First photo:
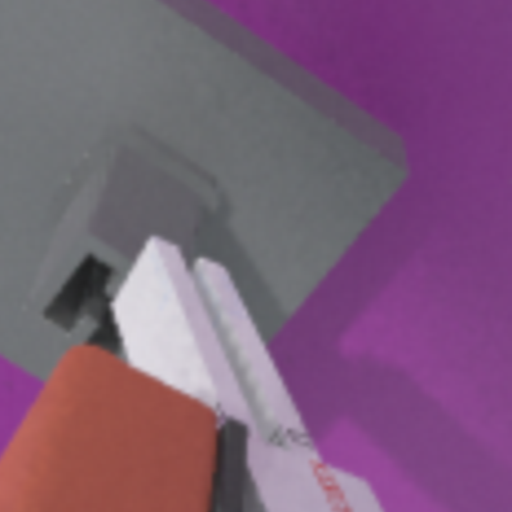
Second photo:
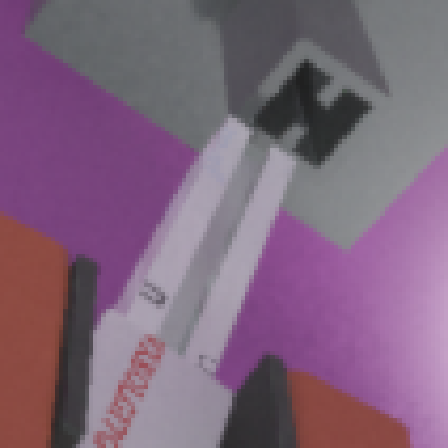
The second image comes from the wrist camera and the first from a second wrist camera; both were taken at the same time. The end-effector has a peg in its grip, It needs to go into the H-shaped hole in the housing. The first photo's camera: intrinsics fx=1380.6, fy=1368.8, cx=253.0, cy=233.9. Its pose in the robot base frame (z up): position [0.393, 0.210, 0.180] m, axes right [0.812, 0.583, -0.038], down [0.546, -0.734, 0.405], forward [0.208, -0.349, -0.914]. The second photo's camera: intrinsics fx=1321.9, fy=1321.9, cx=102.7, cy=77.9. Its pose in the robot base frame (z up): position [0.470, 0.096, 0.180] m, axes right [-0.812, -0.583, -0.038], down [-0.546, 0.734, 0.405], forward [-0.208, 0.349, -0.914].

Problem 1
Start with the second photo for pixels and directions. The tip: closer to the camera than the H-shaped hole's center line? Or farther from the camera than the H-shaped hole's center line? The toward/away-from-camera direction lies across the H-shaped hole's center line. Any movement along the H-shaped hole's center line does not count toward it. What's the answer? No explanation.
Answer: farther
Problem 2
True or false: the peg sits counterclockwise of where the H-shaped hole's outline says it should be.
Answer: True.
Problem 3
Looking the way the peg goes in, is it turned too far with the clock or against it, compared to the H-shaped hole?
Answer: Against it
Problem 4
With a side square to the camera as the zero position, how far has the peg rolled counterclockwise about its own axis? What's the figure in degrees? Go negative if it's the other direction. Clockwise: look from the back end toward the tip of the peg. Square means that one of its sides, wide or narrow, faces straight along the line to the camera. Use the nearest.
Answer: -11
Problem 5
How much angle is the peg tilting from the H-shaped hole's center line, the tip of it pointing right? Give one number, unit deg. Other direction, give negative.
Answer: 15
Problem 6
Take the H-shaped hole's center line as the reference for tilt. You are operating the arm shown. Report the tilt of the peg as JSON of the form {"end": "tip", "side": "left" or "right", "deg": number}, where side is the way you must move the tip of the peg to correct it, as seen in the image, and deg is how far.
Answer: {"end": "tip", "side": "left", "deg": 15}
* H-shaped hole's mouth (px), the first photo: (101, 308)
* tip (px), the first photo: (167, 284)
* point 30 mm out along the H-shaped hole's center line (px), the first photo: (57, 453)
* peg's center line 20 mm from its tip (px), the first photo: (203, 372)
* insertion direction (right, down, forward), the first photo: [0.04, -0.40, 0.91]
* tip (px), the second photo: (242, 164)
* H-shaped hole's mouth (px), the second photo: (311, 114)
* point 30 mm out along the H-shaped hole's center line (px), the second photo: (345, 251)
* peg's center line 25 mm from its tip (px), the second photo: (189, 278)
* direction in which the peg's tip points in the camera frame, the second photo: [0.30, -0.39, 0.87]
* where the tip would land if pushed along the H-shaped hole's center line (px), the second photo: (240, 151)
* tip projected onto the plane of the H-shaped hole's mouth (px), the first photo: (170, 271)
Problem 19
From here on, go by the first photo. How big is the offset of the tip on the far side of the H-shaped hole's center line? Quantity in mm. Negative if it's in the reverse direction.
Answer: -7
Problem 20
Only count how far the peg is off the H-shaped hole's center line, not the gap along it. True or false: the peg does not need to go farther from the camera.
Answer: False
